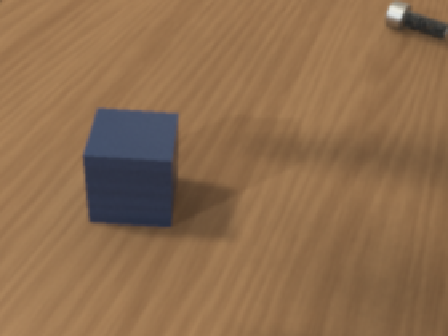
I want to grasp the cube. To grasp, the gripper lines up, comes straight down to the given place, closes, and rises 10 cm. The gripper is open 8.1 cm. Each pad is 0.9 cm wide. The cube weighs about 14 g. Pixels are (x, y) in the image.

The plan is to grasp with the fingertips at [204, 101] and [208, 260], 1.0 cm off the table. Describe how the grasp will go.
The fingers miss it, and close on air.
